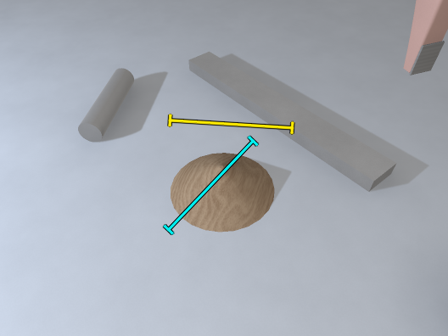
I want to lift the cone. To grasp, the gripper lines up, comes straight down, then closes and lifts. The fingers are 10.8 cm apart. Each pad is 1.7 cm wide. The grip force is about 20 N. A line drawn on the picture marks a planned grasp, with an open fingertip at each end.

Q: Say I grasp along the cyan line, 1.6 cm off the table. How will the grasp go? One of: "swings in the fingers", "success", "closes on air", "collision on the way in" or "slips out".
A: slips out
